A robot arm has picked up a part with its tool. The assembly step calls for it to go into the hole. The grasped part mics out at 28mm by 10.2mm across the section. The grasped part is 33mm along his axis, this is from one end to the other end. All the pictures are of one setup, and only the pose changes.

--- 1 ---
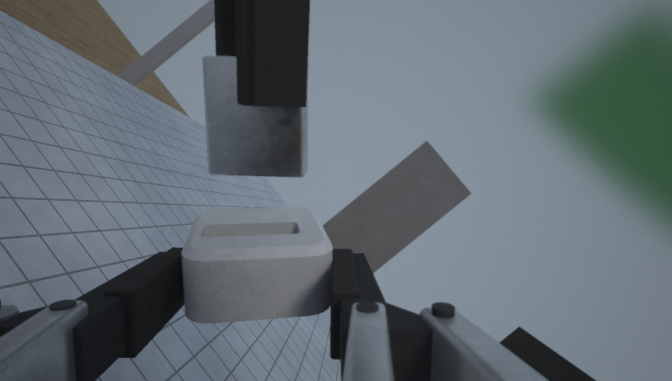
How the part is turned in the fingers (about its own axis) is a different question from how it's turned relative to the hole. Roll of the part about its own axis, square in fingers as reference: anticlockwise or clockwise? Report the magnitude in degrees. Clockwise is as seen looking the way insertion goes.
clockwise, 28.9°

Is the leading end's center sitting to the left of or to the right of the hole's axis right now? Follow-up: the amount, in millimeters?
right, 2.5 mm
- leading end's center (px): (259, 173)

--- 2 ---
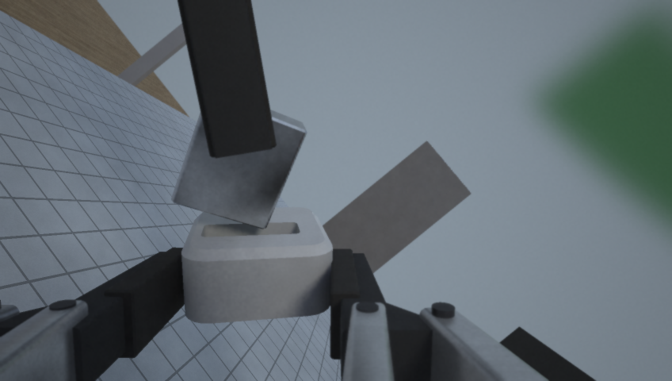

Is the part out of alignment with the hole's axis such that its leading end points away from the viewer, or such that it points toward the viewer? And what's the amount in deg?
away, 10.2°

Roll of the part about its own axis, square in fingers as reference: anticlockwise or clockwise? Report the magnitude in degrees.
anticlockwise, 4.3°

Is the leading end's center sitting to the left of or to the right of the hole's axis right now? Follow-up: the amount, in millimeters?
left, 8.9 mm
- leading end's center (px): (220, 209)

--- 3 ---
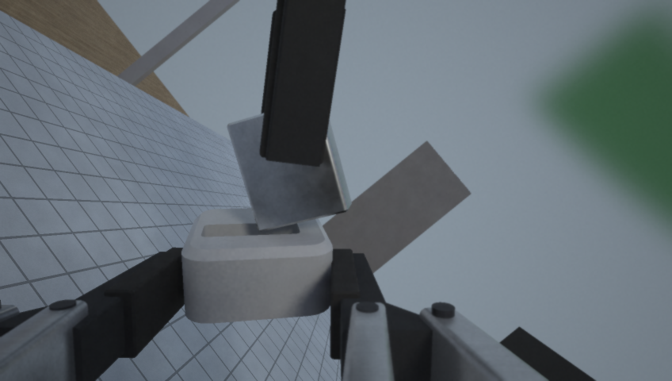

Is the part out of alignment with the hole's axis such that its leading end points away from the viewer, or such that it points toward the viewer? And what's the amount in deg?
toward, 8.3°

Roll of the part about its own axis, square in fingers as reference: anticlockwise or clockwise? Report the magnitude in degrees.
clockwise, 19.4°

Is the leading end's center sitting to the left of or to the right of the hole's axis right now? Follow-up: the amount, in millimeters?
right, 16.3 mm

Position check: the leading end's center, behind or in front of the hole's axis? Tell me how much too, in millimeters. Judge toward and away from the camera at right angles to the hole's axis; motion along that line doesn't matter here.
in front, 4.1 mm
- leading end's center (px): (306, 218)

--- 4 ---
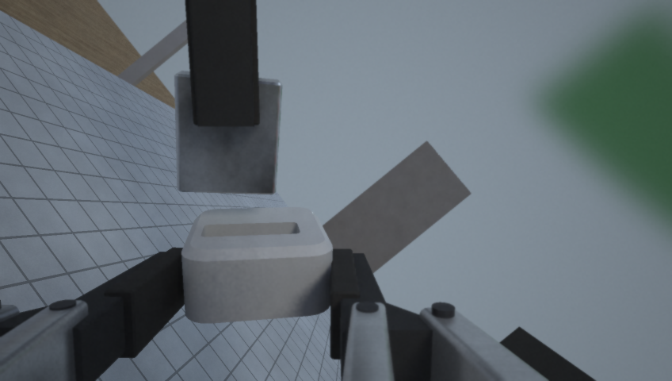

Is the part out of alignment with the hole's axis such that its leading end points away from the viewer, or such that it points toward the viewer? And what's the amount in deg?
away, 6.6°

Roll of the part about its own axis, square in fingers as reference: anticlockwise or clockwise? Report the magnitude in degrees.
anticlockwise, 0.2°

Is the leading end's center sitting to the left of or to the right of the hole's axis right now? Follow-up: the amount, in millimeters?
left, 6.7 mm

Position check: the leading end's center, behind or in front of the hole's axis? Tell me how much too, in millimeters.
behind, 2.7 mm
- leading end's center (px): (228, 188)

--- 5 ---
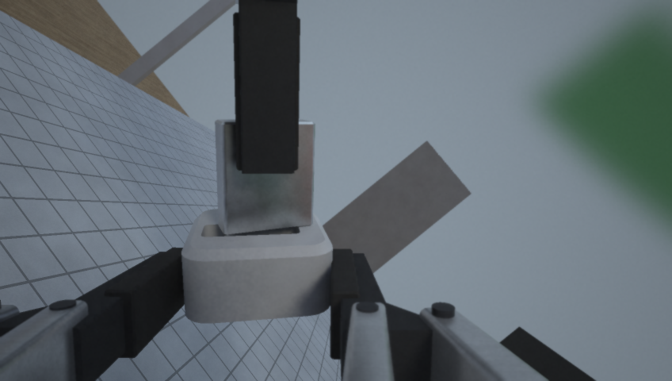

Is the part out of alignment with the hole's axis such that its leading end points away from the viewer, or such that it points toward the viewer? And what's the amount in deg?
0.0°

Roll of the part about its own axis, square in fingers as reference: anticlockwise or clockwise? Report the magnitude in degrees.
anticlockwise, 14.3°

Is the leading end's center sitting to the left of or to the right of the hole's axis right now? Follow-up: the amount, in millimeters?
right, 4.5 mm

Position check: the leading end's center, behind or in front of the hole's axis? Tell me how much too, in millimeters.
behind, 2.1 mm
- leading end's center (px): (266, 226)

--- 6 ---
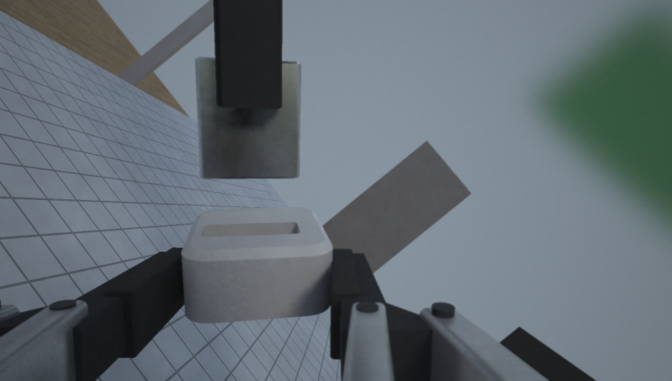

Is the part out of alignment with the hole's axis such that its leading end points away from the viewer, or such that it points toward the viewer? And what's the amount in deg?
0.0°

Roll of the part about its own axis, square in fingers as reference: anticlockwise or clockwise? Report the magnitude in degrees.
0.0°

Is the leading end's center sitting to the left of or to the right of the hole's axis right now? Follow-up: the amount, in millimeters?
0.0 mm

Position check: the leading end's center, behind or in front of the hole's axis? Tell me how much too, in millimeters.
0.0 mm
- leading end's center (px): (250, 175)

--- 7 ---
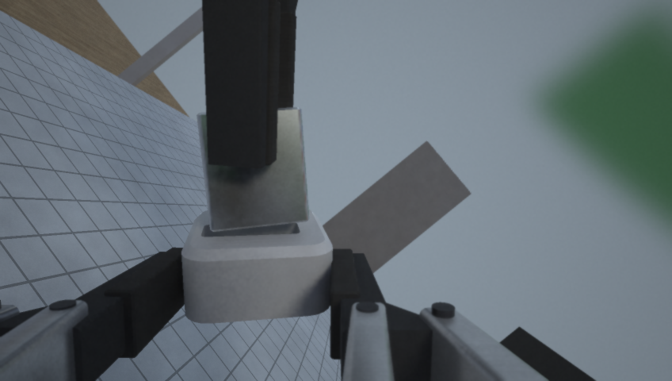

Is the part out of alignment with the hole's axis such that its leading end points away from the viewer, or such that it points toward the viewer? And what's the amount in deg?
toward, 4.9°

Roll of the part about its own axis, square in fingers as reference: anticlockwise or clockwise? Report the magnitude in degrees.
anticlockwise, 17.3°

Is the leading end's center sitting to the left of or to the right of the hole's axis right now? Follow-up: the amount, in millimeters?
right, 2.7 mm

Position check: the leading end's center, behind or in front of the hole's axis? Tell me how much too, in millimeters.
in front, 4.7 mm
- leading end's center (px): (260, 222)

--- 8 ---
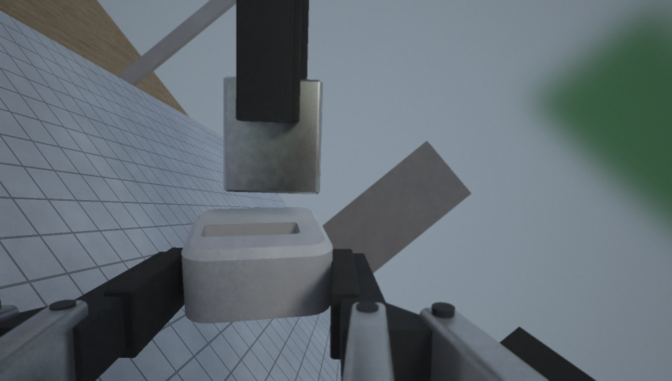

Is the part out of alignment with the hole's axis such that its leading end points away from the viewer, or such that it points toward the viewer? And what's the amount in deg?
toward, 6.5°

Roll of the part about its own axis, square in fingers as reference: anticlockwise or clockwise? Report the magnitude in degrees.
anticlockwise, 3.5°

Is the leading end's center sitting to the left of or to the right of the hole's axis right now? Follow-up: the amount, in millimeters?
right, 6.6 mm

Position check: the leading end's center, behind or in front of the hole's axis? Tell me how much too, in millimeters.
behind, 0.1 mm
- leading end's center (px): (273, 191)
